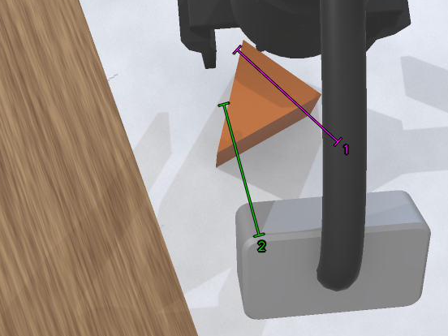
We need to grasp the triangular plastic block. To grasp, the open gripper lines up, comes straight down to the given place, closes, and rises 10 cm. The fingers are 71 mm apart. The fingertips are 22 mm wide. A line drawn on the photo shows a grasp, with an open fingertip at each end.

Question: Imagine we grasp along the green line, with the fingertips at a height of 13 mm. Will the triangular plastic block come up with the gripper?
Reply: No
